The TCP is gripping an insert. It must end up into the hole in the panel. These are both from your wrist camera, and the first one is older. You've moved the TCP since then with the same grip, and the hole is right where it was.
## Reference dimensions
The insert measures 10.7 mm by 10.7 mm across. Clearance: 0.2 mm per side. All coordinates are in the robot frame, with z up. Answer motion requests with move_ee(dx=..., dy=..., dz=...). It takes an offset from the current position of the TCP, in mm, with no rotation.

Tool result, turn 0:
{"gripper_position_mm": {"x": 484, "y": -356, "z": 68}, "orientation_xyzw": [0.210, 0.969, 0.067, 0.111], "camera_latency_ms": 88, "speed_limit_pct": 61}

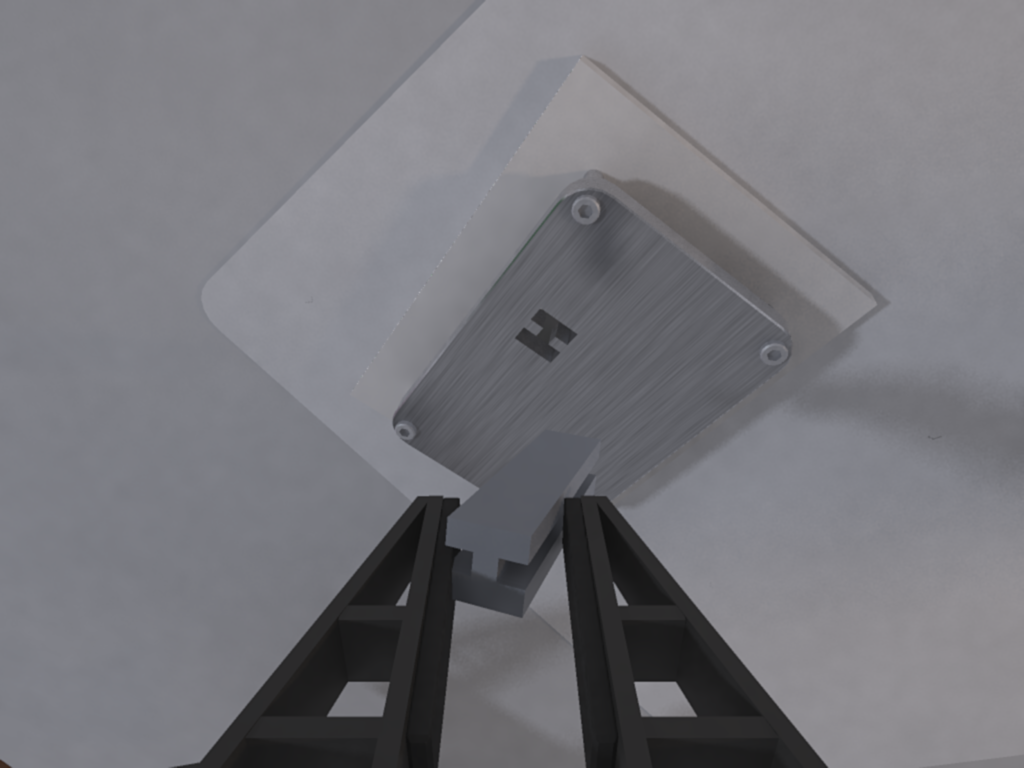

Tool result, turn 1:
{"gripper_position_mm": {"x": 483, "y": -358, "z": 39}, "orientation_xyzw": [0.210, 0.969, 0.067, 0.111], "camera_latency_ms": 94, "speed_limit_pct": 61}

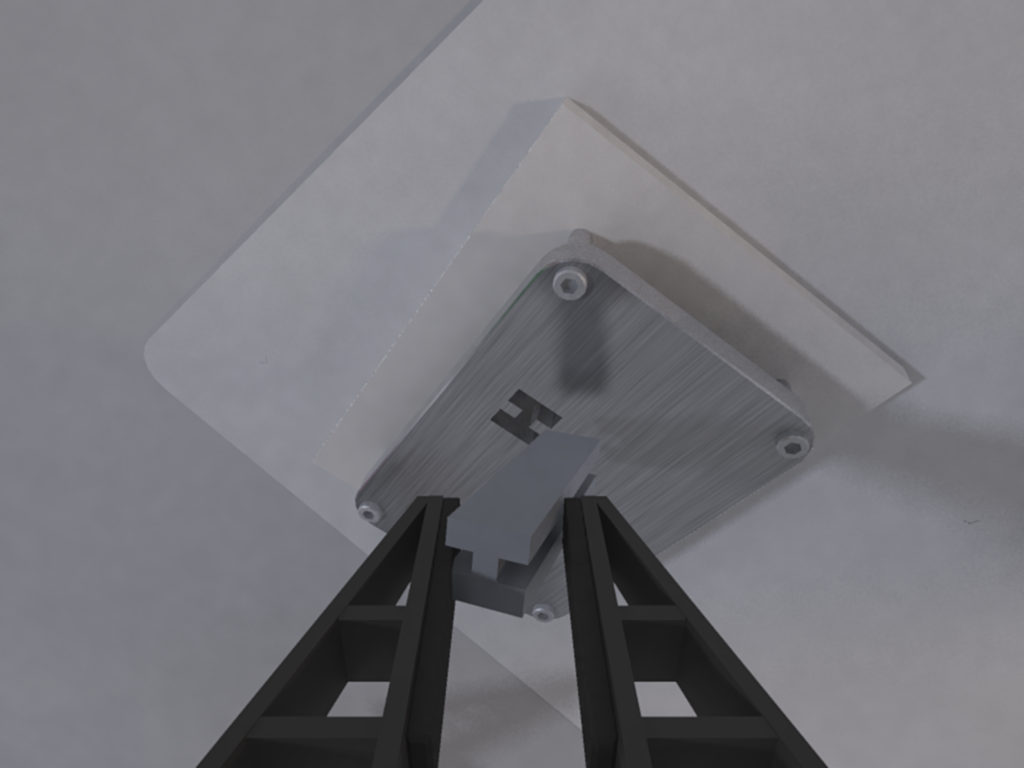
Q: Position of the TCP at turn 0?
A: {"x": 484, "y": -356, "z": 68}

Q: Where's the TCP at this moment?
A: {"x": 483, "y": -358, "z": 39}

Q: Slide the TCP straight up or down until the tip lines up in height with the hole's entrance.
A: move_ee(dx=0, dy=0, dz=-13)

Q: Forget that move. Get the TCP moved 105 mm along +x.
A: move_ee(dx=105, dy=0, dz=0)
